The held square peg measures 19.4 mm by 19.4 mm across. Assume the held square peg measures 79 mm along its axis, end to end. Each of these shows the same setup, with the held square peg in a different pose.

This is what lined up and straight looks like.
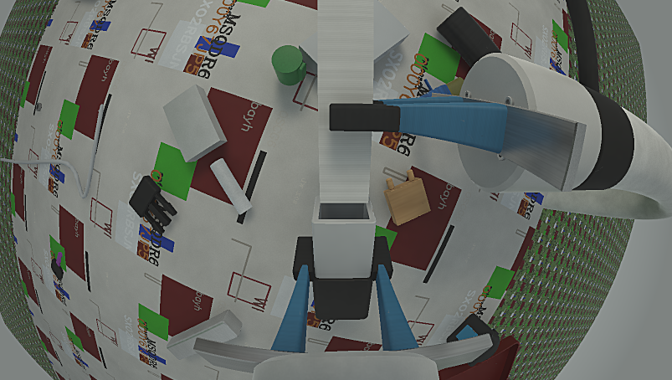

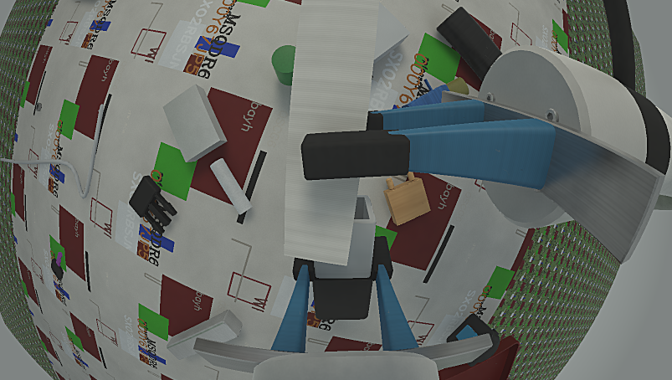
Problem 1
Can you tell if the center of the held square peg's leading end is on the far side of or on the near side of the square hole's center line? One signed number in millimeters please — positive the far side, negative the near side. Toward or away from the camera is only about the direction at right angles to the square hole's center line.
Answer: -30.7
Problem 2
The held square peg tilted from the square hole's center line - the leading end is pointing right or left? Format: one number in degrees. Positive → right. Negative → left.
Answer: -6
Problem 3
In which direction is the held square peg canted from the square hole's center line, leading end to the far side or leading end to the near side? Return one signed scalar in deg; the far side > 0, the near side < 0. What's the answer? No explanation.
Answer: -4
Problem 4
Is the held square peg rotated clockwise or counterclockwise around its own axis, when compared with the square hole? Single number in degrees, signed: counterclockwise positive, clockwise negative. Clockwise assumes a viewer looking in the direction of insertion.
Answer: -7
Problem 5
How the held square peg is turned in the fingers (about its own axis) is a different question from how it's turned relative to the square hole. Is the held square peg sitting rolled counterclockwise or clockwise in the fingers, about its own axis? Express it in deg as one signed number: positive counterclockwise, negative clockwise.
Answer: -8
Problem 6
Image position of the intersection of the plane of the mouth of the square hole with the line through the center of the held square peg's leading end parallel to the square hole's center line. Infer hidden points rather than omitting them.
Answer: (320, 249)

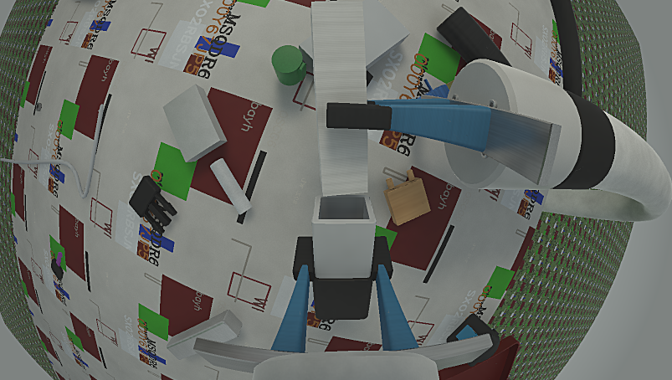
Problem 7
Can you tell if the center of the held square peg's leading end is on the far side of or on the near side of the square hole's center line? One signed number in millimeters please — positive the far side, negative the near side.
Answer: 7.5
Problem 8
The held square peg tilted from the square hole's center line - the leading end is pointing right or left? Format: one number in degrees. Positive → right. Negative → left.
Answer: 3
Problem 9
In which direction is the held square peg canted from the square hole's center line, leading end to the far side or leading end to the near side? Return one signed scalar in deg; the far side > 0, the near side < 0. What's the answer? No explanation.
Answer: 0
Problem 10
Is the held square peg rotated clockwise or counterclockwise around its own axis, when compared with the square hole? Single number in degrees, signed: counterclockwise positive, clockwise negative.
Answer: 6
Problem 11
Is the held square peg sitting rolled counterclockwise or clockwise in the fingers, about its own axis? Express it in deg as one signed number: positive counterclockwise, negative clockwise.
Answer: 4
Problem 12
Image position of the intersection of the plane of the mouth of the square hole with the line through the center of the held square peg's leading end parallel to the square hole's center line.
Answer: (342, 199)

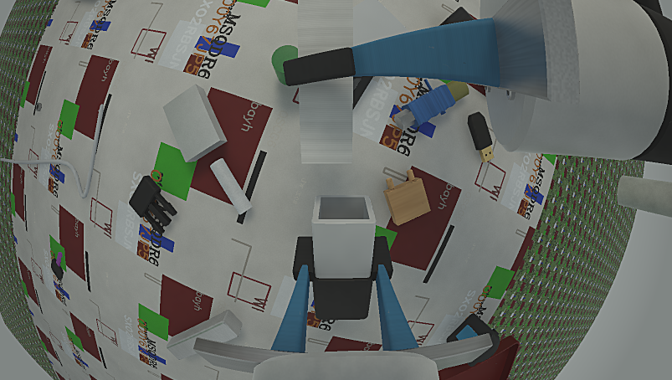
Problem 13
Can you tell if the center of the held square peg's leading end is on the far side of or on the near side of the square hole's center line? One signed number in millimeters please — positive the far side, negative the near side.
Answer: 1.8
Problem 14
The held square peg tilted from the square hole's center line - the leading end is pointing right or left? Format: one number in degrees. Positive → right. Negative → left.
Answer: 0
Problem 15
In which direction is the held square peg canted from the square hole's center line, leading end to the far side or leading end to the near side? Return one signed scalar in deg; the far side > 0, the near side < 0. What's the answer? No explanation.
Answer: 1
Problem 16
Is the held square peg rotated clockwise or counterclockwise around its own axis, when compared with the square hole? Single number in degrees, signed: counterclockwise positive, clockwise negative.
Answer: -1
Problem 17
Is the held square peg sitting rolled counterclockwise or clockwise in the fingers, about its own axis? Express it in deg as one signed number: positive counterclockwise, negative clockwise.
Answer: 21
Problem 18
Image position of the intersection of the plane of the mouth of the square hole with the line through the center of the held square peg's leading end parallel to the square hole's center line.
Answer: (328, 205)
